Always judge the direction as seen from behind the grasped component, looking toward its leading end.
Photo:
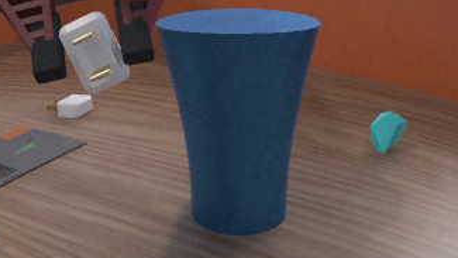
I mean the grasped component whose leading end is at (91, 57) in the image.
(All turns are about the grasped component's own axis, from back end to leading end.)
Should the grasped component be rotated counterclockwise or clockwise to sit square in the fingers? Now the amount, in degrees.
15° counterclockwise
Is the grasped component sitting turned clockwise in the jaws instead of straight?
yes
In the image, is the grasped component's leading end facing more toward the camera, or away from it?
toward
